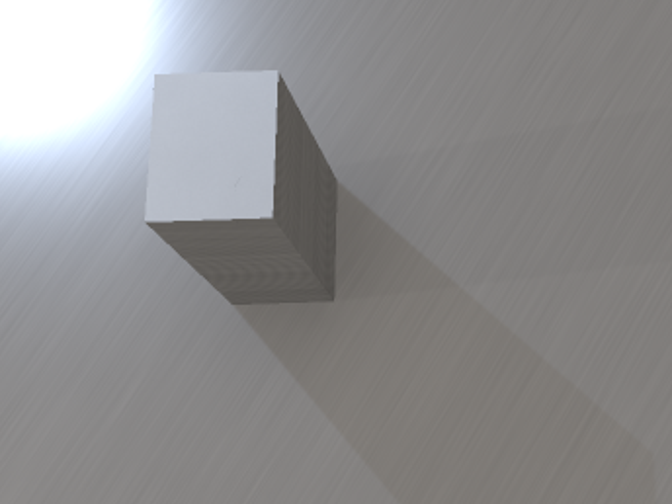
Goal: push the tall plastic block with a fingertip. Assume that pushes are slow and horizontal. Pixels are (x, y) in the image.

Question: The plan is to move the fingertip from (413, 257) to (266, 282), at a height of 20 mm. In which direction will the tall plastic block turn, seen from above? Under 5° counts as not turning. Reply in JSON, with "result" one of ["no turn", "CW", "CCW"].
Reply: {"result": "CW"}
